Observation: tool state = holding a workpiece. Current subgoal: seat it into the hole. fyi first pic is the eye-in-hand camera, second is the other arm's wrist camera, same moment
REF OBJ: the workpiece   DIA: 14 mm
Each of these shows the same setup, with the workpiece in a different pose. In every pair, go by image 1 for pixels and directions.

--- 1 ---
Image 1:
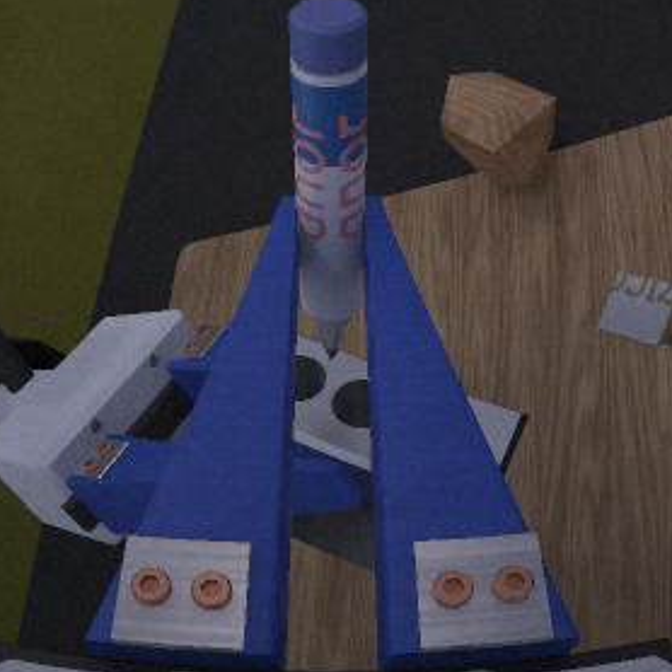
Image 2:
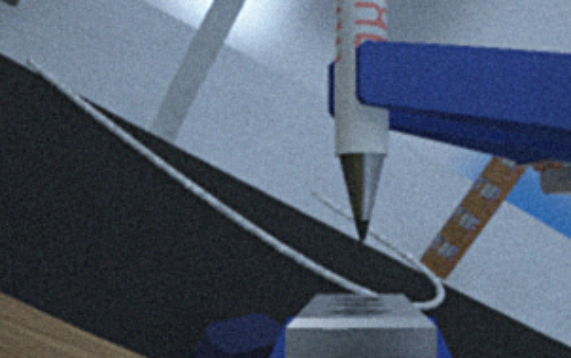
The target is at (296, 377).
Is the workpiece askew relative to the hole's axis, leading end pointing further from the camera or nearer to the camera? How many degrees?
0.0°
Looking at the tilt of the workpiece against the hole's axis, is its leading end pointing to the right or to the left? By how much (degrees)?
0.0°
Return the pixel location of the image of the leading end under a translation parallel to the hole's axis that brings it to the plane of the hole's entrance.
(331, 396)

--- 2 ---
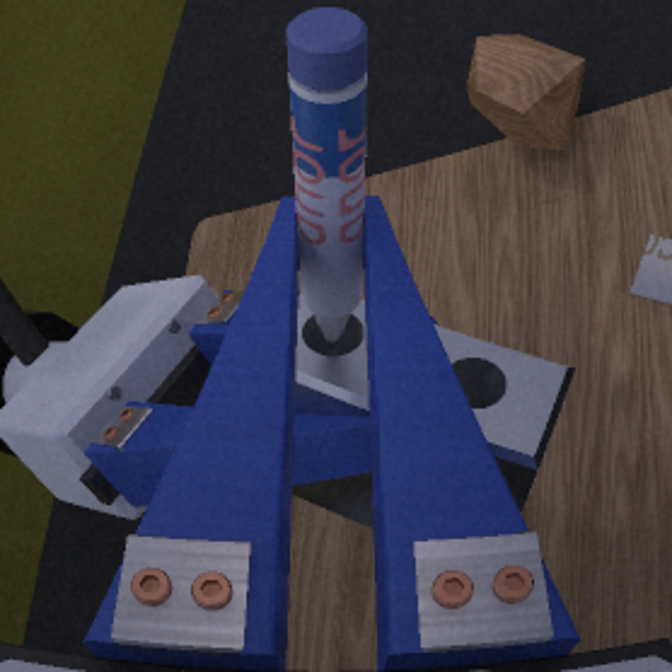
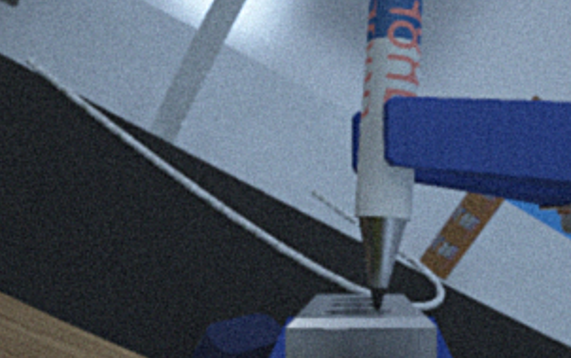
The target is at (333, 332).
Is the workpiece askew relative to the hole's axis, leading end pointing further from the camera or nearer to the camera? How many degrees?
4.6° further
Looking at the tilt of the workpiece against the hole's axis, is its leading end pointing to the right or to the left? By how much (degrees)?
0.3° right
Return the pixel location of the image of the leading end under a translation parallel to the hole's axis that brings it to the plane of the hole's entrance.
(332, 347)
